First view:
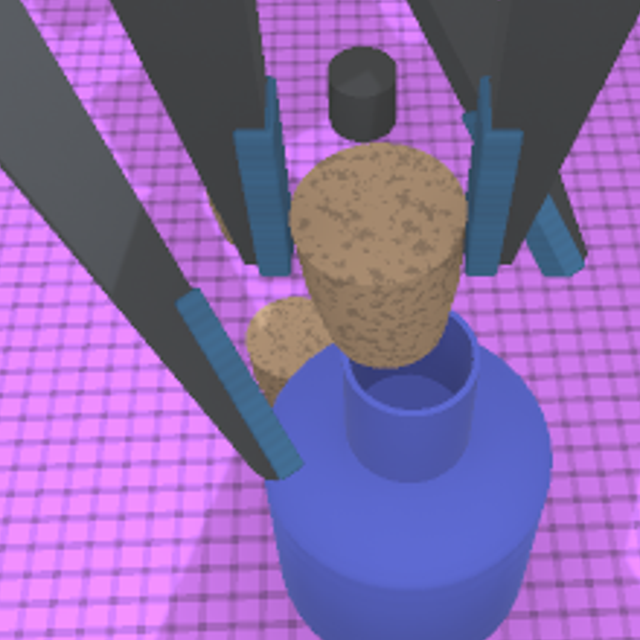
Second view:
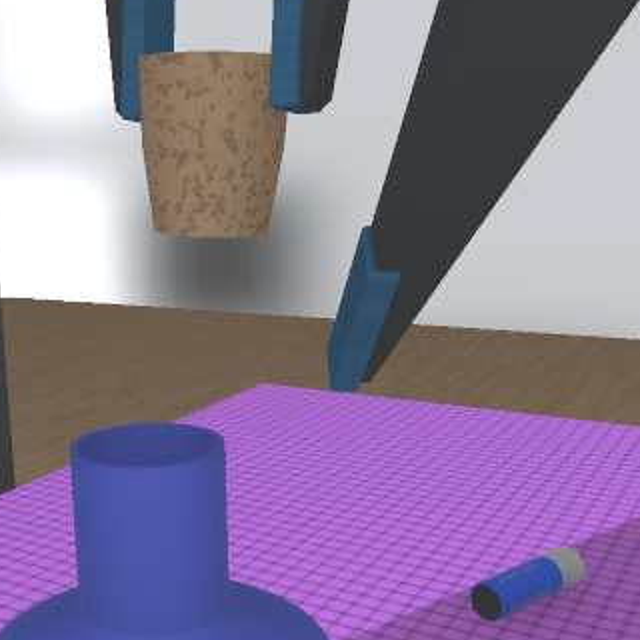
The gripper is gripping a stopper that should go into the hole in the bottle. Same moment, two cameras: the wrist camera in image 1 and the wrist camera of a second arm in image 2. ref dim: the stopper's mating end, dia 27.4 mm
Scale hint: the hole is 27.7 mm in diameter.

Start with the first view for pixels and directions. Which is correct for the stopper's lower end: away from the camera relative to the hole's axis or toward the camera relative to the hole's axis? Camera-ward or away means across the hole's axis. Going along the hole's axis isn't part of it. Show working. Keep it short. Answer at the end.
The first view: lower end at [386, 316], hole at [411, 355]
The second view: lower end at [210, 231], hole at [147, 443]
Let g be the gap along the axis, d the offset away from the first view's camera, and s the offset to the right in the first view
s ≈ -5.2 mm
In the first view it looks 7.0 mm out along the axis: 0.51 g + 0.86 d + 0.02 s = 7.0
In the second view it looks 41.2 mm out along the axis: 0.96 g - 0.22 d + 0.19 s = 41.2
Solving: g = 40.4 mm, d = -15.7 mm
=> Toward
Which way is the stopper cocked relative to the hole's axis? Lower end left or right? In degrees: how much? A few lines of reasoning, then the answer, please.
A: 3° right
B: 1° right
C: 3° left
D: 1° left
Lower end at [386, 316]
30 mm back along its center line: [378, 220]
If it were straight, that would be at [387, 217]
The difference has a component of 9.1 px left
At about 6.06 px/mm, that's 9.1 / 6.06 = 1.5 mm
Its upper end leans asin(1.5 / 30) = 3° that way, so its lower end points right
=> A
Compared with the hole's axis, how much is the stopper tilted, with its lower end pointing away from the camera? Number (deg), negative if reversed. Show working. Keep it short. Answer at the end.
If it were straight, the stopper would be seen about 33° from end-on
It's seen about 32° from end-on
Its upper end leans 33 - 32 = 1° toward the camera, so its lower end points away from the camera
=> 1
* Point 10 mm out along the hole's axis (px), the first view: [412, 331]
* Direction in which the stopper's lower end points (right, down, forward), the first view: [0.05, 0.56, 0.82]
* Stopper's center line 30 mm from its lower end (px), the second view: [214, 72]
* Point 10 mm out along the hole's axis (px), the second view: [145, 394]
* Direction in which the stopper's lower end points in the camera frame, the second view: [-0.01, 0.97, 0.24]
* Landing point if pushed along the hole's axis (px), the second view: [216, 428]
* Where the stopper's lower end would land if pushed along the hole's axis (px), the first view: [385, 418]
